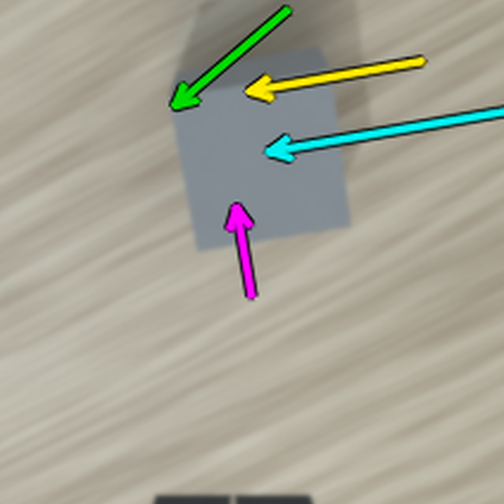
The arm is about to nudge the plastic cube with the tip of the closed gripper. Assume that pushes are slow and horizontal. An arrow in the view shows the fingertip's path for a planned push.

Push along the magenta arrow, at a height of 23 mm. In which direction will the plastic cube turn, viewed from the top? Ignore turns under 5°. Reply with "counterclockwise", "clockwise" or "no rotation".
clockwise
